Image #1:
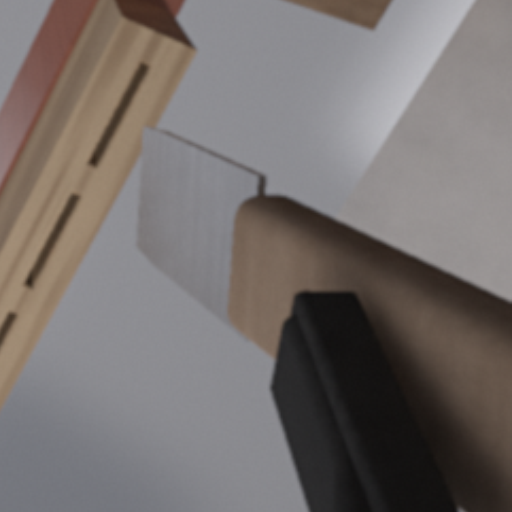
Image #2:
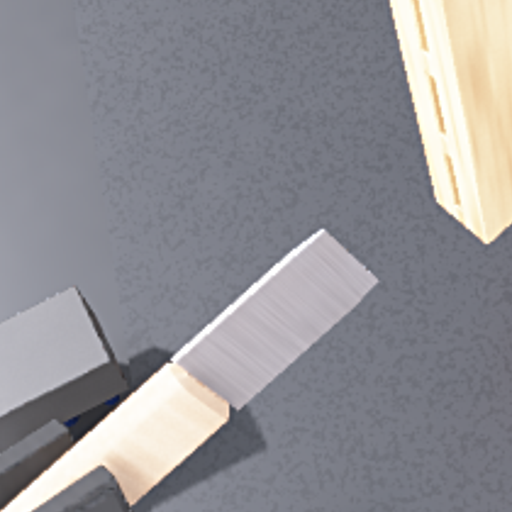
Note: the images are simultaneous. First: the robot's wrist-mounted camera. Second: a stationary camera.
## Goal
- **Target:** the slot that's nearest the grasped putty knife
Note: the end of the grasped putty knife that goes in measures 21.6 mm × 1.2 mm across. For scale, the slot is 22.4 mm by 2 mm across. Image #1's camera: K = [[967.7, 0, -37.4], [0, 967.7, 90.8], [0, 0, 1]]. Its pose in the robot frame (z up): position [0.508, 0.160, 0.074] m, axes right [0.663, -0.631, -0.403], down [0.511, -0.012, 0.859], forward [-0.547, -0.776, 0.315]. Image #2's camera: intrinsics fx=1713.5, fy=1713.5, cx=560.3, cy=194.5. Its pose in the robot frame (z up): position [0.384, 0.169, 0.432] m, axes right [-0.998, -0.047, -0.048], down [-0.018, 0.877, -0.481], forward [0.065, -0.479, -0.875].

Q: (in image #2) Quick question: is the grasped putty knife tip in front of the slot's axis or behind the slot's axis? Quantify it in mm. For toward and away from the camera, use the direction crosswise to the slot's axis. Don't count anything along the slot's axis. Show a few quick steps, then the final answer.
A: Image #2: tip at (351, 255), slot at (452, 182)
Image #1: tip at (141, 186), slot at (118, 115)
Let g be the gap along the axis, d the offset away from image #2's camera, and s the offset downward in image #2
s ≈ -2.7 mm
In image #2 it looks 24.9 mm out along the axis: 0.96 g + 0.28 d = 24.9
In image #1 it looks -0.1 mm across the axis (right is positive): 0.94 d - 0.35 s = -0.1
Solving: g = 26.3 mm, d = -1.1 mm
Answer: in front, 1.1 mm
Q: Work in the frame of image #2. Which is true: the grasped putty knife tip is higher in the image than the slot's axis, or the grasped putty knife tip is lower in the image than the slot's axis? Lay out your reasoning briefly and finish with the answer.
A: Tip at (351, 255), slot at (452, 182)
Gap along the axis ≈ 26.2 mm
Pushed straight in, it lands at (445, 171)
Its miss has a component of 13.0 px toward the top of the picture
Scale that way ≈ 4.85 px/mm
Offset = 13.0 / 4.85 = 2.7 mm
Answer: higher
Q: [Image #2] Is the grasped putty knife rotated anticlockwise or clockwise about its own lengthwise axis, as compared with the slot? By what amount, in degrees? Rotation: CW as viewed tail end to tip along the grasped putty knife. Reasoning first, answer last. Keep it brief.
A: Across its tip, its midline runs from (324, 229) to (377, 279)
Matched to the slot, that would run from (333, 241) to (368, 268)
So it's rolled about 21° anticlockwise
Answer: anticlockwise, 21°
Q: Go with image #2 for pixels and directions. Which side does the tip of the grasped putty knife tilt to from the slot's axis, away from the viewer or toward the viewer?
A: toward
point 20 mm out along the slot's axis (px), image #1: (132, 156)
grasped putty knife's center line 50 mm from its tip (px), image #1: (302, 288)
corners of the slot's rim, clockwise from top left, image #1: (141, 62), (150, 66), (97, 166), (87, 162)
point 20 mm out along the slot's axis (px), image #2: (382, 245)
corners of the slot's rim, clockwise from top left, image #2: (443, 152), (450, 158), (461, 210), (454, 205)
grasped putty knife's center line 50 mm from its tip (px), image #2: (165, 421)
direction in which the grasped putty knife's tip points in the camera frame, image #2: [0.75, -0.67, 0.02]
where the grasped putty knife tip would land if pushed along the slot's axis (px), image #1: (122, 129)
